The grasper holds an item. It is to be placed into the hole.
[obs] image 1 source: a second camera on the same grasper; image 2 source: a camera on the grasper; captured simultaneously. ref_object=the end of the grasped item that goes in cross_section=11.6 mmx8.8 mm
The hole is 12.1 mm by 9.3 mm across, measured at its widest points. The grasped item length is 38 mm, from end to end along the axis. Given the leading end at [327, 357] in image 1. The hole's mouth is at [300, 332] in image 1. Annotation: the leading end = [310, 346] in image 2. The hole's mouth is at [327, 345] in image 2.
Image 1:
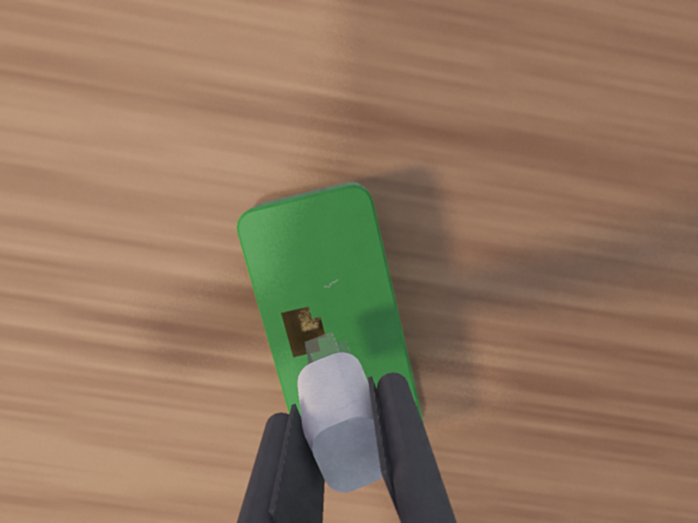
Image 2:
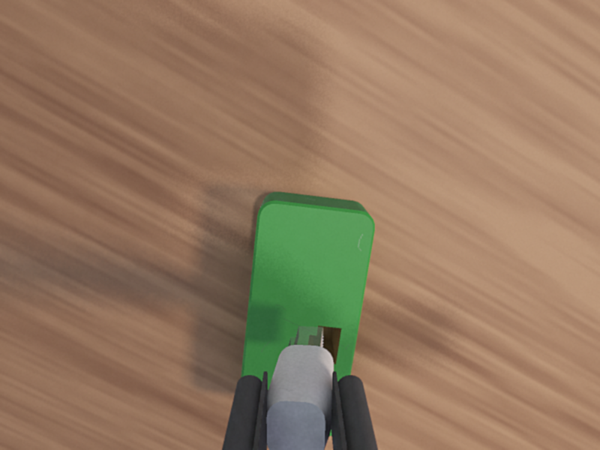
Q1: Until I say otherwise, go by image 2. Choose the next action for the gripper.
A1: Tilt the item's back end 6° to the right and 5° further from the camera, pivoting on its leading end. Turn it 7° clockwise, as seen from its back end. Shift the item 4.8 mm to the right and 5.5 mm further from the camera. Then slide it straight in.
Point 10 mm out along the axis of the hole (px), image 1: [297, 346]
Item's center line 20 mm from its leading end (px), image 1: [338, 400]
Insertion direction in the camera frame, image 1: [-0.03, -0.20, 0.98]
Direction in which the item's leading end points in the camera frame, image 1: [-0.15, -0.23, 0.96]
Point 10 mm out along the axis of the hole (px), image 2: [329, 363]
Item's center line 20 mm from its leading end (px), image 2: [304, 383]
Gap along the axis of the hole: 9.7 mm
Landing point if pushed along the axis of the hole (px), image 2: [309, 329]
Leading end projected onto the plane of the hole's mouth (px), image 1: [327, 342]

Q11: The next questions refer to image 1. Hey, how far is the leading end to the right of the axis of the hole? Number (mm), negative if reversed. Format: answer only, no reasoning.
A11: 7.0

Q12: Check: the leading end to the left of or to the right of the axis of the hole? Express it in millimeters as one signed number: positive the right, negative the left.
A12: 7.0
